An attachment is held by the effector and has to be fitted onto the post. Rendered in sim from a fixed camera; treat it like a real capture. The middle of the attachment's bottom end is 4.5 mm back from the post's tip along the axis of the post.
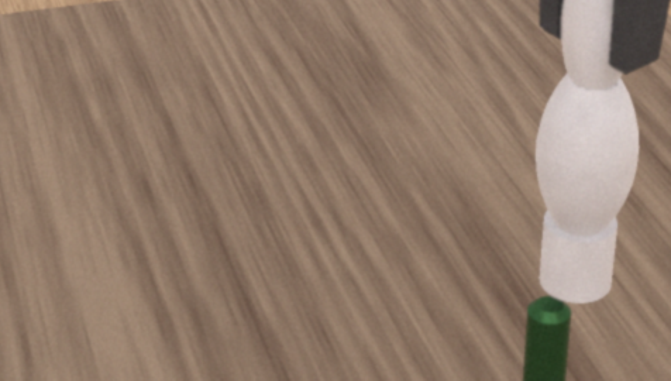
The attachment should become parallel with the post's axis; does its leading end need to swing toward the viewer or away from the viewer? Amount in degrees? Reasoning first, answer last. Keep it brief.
Leading end at [575, 281]
50 mm back along its center line: [590, 110]
If it were straight, that would be at [589, 107]
The difference has a component of 3.0 px toward the viewer
At about 2.08 px/mm, that's 3.0 / 2.08 = 1.4 mm
Its rear end leans asin(1.4 / 50) = 2° that way, so its leading end points away from the viewer
So: Toward, 2°
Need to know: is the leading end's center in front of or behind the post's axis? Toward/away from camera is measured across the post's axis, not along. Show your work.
Leading end at [575, 281], post at [549, 304]
Gap along the axis ≈ 4.5 mm
Pushed straight on, it lands at [573, 296]
Its miss has a component of 10.1 px away from the viewer
Scale that way ≈ 2.38 px/mm
Offset = 10.1 / 2.38 = 4.2 mm
So: Behind
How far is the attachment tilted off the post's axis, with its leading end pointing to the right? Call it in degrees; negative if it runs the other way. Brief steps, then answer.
Leading end at [575, 281]
50 mm back along its center line: [590, 110]
If it were straight, that would be at [589, 107]
The difference has a component of 1.2 px to the right
At about 4.3 px/mm, that's 1.2 / 4.3 = 0.3 mm
Its rear end leans asin(0.3 / 50) = 0° that way
So: 0
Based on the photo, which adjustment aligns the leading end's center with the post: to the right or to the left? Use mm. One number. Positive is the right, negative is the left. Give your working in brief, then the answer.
Leading end at [575, 281], post at [549, 304]
Gap along the axis ≈ 4.5 mm
Pushed straight on, it lands at [573, 296]
Its miss has a component of 23.5 px to the right
Scale that way ≈ 4.04 px/mm
Offset = 23.5 / 4.04 = 5.8 mm
So: -5.8
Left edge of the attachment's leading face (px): [539, 278]
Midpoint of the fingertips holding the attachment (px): [597, 47]
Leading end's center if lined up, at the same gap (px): [550, 289]
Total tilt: 2°
